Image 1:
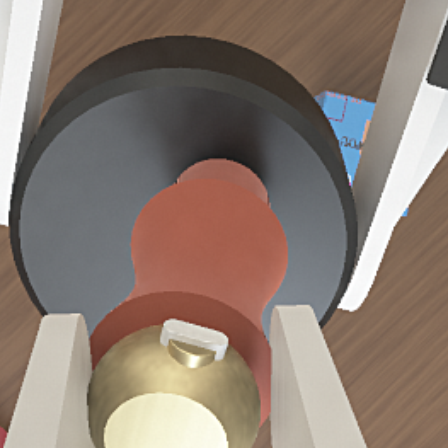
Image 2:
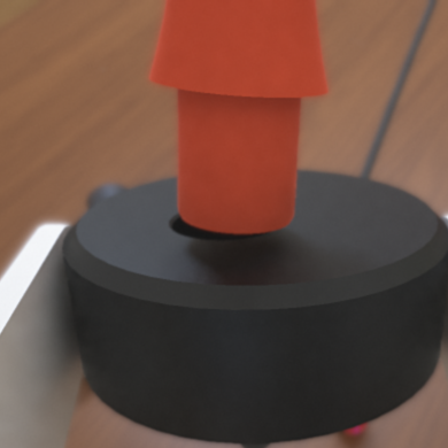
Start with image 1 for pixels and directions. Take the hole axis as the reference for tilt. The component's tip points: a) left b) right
b
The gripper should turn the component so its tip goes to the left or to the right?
So the tip goes to the left.
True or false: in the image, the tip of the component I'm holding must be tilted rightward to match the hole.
False
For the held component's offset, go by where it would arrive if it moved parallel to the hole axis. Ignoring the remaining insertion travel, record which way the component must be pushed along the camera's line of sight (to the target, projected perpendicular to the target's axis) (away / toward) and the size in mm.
Away, 7.6 mm
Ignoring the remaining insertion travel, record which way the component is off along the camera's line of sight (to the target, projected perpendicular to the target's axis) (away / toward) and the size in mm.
Toward, 7.6 mm
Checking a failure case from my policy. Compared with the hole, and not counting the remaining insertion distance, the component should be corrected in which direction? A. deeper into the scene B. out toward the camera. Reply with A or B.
A
